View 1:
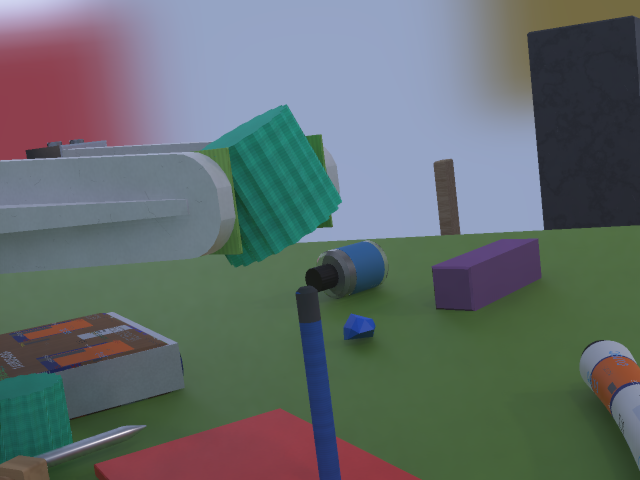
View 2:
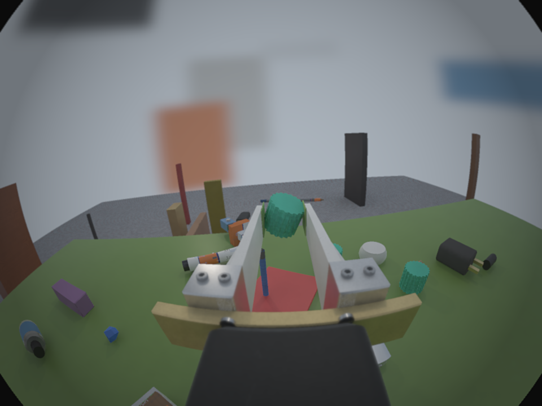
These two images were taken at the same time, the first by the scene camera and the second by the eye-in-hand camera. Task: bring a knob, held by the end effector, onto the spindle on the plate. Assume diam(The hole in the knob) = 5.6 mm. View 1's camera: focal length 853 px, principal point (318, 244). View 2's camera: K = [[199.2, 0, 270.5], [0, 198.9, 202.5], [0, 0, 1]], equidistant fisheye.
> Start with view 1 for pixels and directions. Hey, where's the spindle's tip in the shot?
(305, 287)
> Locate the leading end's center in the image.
(285, 230)
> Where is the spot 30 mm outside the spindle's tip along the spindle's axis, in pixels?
(289, 161)
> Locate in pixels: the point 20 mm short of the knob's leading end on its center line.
(237, 151)
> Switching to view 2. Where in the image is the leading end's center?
(279, 226)
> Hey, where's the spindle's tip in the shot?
(261, 249)
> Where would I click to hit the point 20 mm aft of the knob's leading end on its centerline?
(287, 206)
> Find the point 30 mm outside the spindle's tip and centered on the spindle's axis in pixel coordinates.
(258, 214)
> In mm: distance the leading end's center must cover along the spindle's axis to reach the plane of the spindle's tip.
16.0 mm
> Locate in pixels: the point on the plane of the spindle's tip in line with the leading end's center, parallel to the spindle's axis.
(280, 243)
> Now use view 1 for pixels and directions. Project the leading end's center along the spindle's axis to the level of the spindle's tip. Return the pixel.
(295, 303)
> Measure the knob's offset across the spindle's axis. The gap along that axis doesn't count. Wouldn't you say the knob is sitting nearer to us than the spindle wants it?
Yes
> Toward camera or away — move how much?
16.8 mm away from the camera.
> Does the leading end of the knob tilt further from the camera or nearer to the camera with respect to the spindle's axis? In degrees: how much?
Further, 8°
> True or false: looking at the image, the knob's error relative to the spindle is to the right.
False
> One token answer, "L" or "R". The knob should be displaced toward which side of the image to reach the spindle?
R
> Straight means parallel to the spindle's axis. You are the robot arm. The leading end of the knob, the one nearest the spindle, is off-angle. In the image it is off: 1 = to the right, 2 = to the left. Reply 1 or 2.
1
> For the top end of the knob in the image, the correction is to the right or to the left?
right
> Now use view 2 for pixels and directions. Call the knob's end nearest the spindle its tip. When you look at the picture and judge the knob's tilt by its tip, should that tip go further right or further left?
The tip should go further right.
